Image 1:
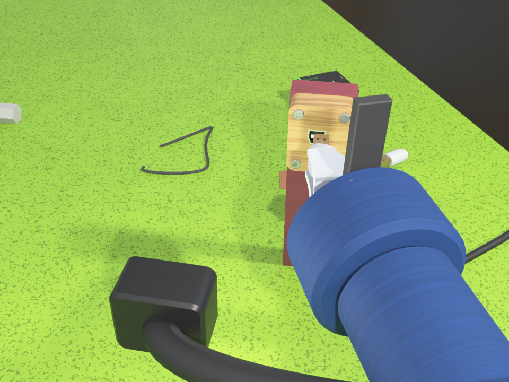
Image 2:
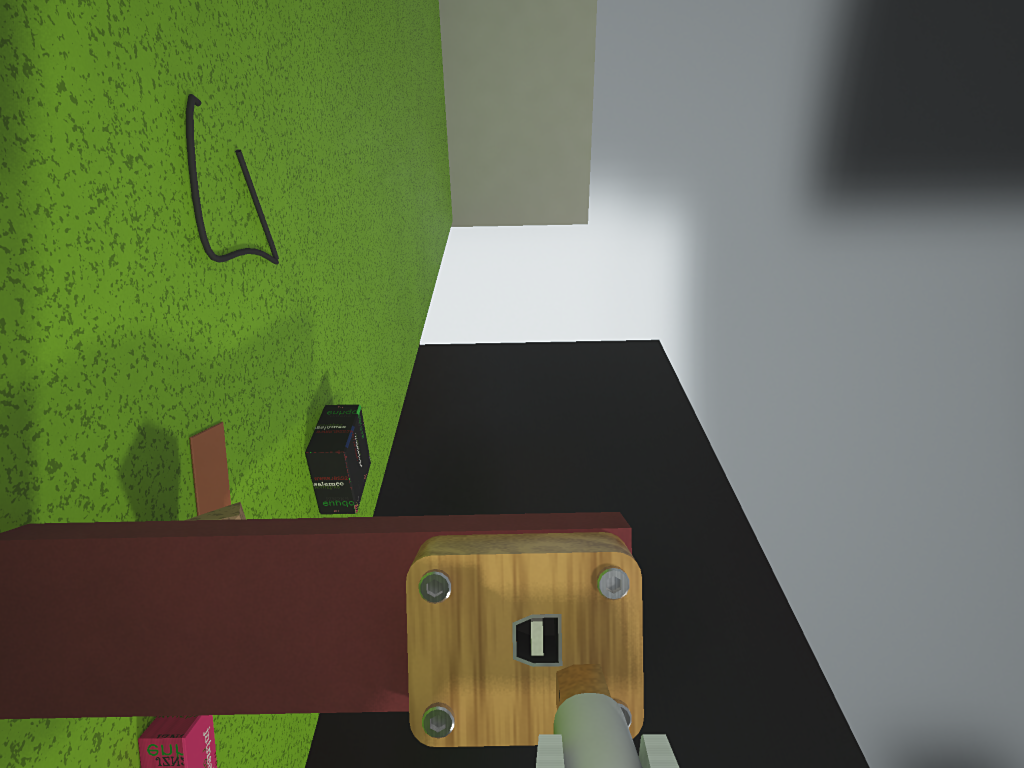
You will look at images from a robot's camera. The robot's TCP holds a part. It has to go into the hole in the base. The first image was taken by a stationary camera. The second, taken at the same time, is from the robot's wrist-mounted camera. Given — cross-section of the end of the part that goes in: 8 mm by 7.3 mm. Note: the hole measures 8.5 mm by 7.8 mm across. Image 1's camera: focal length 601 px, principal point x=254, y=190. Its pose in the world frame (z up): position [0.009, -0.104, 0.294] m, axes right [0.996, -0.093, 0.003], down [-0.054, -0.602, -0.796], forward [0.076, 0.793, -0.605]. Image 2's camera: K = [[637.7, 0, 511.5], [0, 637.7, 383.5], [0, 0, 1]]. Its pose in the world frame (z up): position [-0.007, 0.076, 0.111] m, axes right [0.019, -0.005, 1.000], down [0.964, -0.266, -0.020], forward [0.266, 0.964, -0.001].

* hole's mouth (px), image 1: x=316, y=137
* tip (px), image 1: x=320, y=139
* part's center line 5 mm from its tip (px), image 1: x=320, y=144
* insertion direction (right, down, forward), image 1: [0.15, -0.60, 0.79]
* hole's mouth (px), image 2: x=537, y=640
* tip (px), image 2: x=577, y=686
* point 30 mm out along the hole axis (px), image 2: x=545, y=734
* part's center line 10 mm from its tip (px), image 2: x=586, y=722
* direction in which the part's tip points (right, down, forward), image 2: [-0.03, -0.07, 1.00]
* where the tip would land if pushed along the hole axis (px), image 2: x=571, y=653
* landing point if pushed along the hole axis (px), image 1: x=322, y=128

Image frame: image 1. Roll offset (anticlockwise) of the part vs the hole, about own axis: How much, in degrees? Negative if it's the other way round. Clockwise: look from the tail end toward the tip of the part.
-1

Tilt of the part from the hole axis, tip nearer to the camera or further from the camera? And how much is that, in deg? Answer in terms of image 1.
2 degrees further

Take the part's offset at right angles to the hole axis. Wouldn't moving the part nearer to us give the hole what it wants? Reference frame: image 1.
No

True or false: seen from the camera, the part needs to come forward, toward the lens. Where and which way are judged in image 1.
False
